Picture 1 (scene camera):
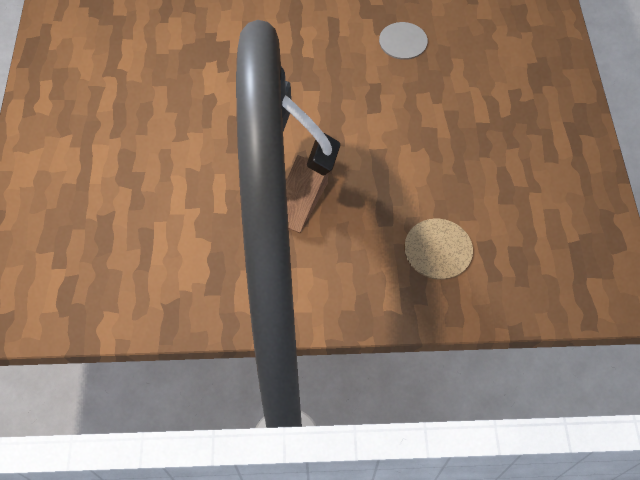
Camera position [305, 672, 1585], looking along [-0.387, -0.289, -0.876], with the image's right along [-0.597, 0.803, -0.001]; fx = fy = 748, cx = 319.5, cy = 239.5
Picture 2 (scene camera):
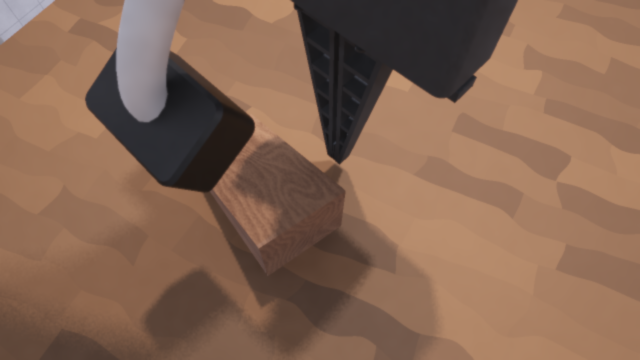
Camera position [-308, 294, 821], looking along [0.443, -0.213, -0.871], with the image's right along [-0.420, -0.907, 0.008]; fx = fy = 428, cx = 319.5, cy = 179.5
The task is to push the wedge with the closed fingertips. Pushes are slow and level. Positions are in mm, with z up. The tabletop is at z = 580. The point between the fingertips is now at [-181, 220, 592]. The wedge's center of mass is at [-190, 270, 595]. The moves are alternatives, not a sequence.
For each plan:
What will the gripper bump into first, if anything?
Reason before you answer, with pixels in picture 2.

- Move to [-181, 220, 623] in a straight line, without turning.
Path of the gripper's tip: [338, 155] to [340, 126]
Height above the table: 12 mm to 43 mm
Nothing is in the way.
Answer: Nothing

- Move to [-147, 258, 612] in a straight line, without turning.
Path of the gripper's tip: [338, 155] to [259, 117]
Height above the table: 12 mm to 32 mm
Nothing is in the way.
Answer: Nothing

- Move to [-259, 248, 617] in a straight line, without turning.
Path of the gripper's tip: [338, 155] to [359, 270]
Height above the table: 12 mm to 37 mm
After 37 mm, a finger hits the wedge at [330, 178].
Answer: The wedge

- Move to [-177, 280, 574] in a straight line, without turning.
Path of the gripper's tip: [338, 155] to [251, 198]
Height above the table: 12 mm to -6 mm
After 19 mm, a finger hits the wedge at [294, 148].
Answer: The wedge

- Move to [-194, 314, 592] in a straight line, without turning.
Path of the gripper's tip: [338, 155] to [200, 231]
Height above the table: 12 mm to 12 mm
After 19 mm, a finger hits the wedge at [297, 152].
Answer: The wedge
